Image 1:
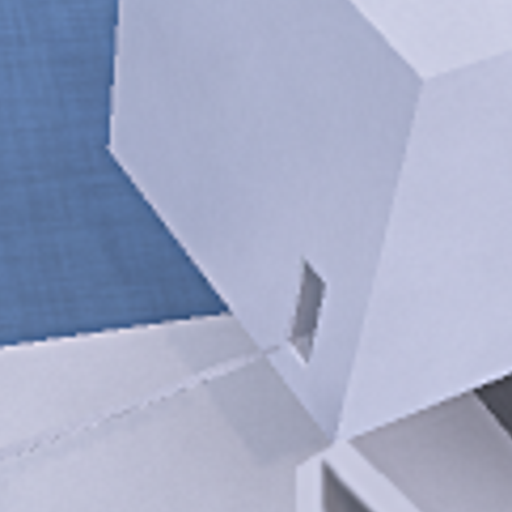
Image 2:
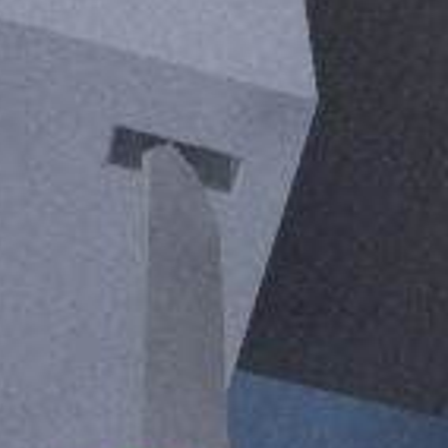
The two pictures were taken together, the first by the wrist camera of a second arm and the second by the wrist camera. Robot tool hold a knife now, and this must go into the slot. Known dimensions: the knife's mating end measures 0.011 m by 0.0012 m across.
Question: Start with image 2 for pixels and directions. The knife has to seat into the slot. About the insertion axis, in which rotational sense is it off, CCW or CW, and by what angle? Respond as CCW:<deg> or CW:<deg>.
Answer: CW:35

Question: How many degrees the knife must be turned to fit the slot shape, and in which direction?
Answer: 35° counterclockwise

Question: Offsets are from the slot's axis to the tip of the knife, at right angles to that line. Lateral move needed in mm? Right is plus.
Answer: -0.7 mm

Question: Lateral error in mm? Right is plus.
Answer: 0.7 mm

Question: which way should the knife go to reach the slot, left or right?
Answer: left

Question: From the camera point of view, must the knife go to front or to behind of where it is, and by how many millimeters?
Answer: To behind, 3.2 mm

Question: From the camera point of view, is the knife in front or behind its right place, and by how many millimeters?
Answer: In front, 3.2 mm

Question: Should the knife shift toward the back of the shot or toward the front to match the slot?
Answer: Toward the back
